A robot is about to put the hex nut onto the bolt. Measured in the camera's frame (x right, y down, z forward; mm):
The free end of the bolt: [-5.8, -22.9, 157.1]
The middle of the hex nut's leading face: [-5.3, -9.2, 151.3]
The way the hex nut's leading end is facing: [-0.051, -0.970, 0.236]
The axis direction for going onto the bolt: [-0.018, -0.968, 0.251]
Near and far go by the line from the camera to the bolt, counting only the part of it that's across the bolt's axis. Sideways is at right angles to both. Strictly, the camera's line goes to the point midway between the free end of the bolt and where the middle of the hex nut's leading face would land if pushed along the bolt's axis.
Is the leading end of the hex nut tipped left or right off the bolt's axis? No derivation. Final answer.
Left

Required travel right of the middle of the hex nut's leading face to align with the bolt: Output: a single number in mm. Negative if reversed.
0

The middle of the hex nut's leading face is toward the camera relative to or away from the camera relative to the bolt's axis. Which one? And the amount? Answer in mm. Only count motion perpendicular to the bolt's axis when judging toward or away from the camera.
Toward, 2 mm

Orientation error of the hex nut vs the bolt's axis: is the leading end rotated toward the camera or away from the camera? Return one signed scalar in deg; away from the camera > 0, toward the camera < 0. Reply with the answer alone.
-1
